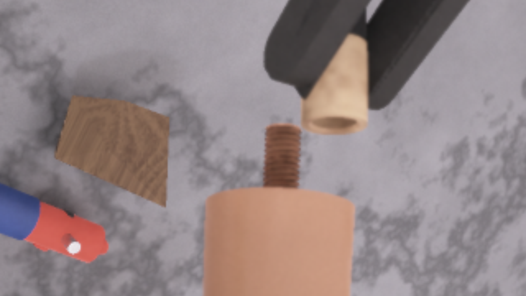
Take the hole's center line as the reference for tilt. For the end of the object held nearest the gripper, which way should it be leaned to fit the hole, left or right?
right
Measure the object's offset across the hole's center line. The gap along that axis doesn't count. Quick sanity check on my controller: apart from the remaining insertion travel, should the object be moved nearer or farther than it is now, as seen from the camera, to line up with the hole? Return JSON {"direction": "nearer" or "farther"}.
{"direction": "farther"}
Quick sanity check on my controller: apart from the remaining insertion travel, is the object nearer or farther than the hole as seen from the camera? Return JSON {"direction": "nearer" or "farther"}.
{"direction": "nearer"}
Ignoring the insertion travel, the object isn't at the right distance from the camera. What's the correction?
Move it farther from the camera.
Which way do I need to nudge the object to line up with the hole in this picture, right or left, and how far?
Right, 8.3 mm
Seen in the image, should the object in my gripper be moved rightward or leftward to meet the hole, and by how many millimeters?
Rightward, 8.3 mm
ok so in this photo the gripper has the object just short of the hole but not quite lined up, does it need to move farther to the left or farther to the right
farther to the right
